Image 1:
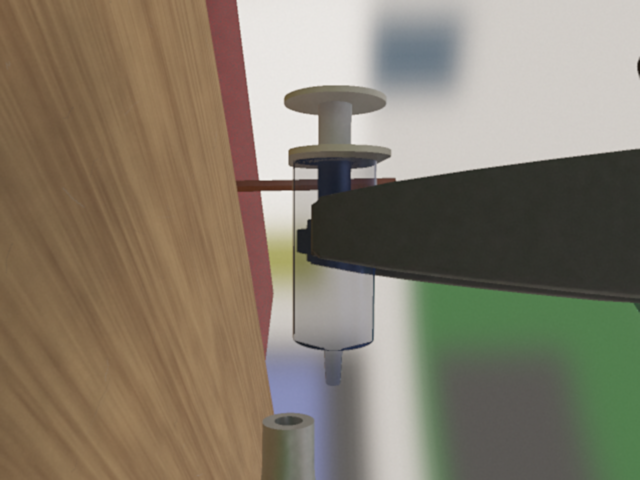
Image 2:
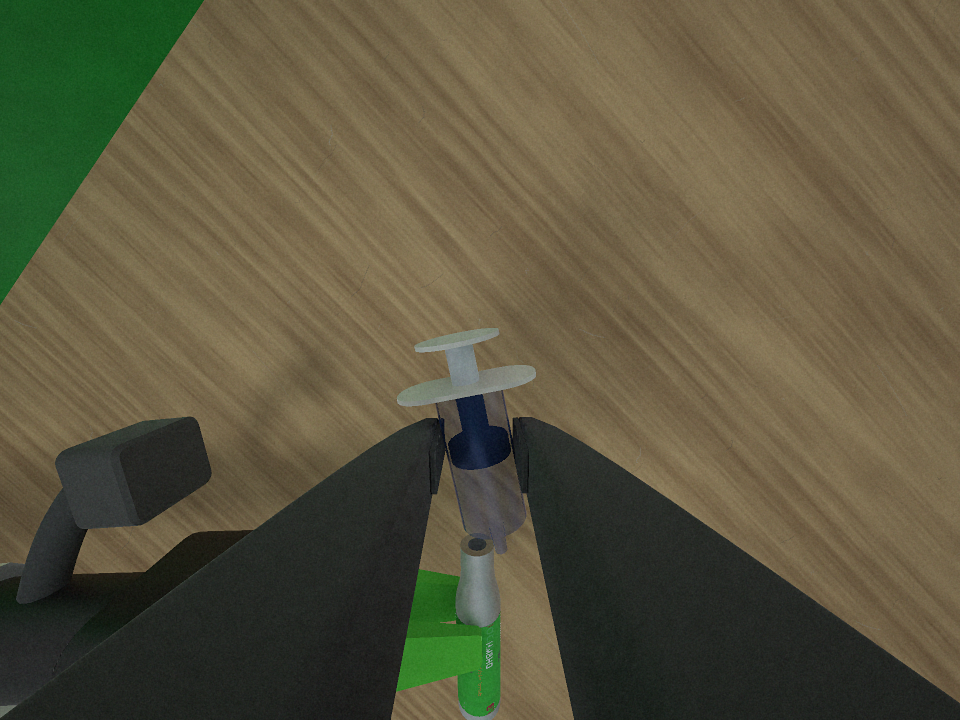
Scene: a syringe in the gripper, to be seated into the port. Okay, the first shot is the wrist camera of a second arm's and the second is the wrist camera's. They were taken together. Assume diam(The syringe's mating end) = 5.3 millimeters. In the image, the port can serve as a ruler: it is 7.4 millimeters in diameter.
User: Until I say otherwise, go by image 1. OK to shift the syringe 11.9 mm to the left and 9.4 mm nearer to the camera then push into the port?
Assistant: No. Tilt the syringe's tail end 11° further from the camera, pivoting on its tip. Then make that move, and slide it straight in.
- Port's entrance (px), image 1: (288, 420)
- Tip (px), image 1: (332, 382)
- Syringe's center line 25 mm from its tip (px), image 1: (333, 295)
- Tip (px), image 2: (501, 549)
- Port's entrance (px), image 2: (477, 544)
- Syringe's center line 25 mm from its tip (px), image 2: (488, 487)
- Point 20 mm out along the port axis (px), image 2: (476, 498)
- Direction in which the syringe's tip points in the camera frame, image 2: [0.19, 0.96, 0.18]
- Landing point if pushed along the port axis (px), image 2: (501, 567)
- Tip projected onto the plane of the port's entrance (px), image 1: (333, 409)
